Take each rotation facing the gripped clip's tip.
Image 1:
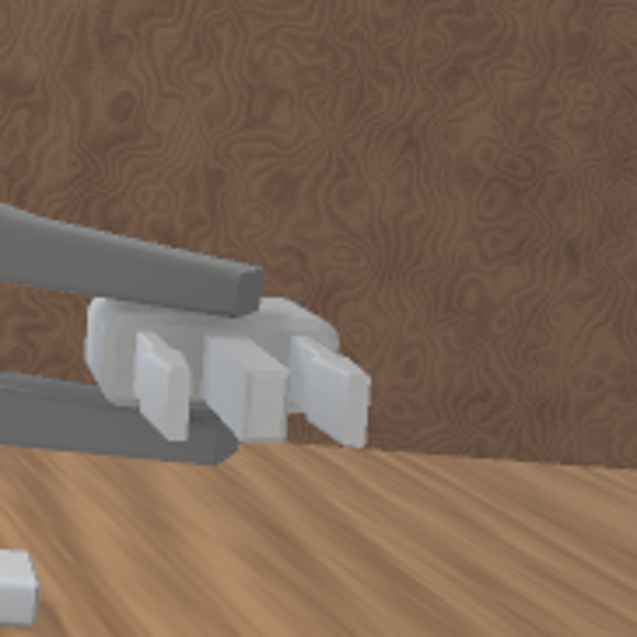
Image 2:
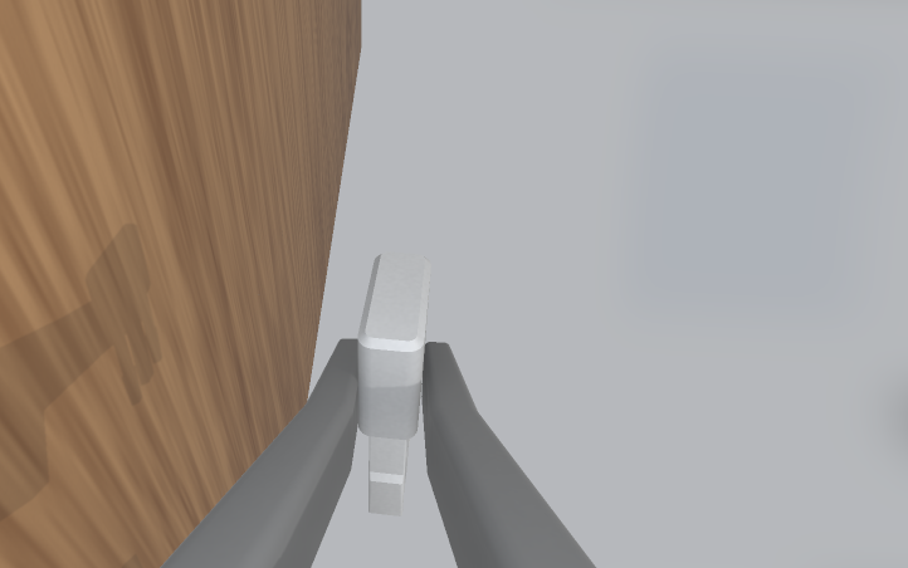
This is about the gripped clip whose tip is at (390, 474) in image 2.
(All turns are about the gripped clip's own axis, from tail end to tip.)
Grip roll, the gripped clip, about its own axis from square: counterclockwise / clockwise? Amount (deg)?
Counterclockwise, 4 deg
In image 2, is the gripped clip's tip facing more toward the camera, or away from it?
Away
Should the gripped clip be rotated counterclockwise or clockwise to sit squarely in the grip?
Clockwise
